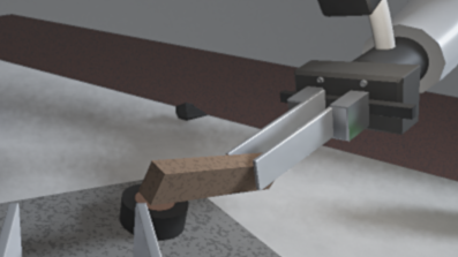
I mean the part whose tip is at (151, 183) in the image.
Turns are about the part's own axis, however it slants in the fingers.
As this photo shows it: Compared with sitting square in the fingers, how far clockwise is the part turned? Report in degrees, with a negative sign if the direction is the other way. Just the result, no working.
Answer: 22

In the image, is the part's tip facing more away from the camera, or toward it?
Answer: Toward

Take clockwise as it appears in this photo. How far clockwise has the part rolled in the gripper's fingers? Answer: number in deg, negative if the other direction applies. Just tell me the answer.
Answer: 22
